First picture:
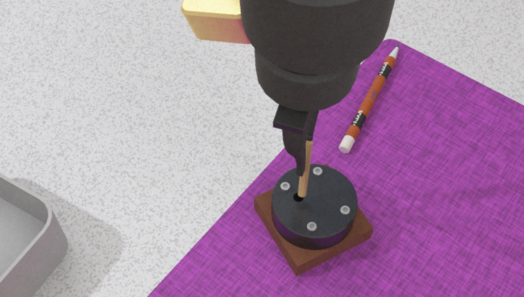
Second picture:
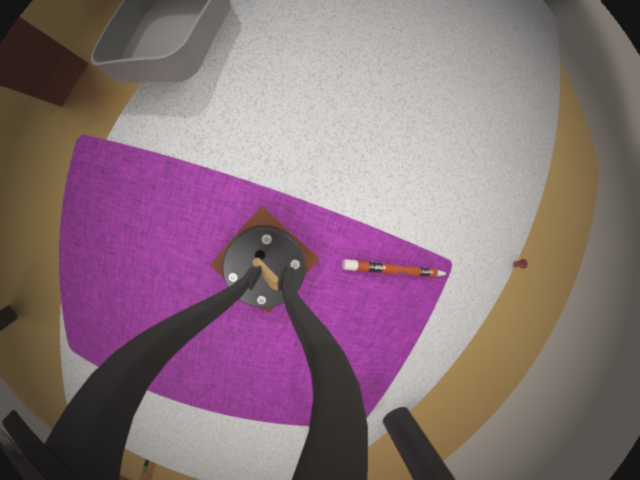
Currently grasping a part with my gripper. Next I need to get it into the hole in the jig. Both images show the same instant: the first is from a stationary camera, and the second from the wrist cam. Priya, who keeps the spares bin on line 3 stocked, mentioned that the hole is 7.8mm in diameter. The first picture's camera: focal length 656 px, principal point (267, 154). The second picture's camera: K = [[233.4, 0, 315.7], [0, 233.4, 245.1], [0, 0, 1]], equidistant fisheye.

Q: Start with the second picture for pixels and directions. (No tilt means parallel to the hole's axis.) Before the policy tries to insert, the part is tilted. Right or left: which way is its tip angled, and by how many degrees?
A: Left, 13.4 degrees
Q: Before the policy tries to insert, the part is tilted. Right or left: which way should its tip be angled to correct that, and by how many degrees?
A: Right, 13.4 degrees
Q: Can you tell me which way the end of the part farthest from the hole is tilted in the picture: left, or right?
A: Right
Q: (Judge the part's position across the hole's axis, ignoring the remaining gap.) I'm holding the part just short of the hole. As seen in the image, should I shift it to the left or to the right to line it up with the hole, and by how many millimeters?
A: To the right, 1.2 mm
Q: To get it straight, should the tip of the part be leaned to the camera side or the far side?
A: Lean it 4.7° to the camera side.
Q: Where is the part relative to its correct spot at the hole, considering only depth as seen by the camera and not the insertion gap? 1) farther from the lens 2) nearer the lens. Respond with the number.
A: 1
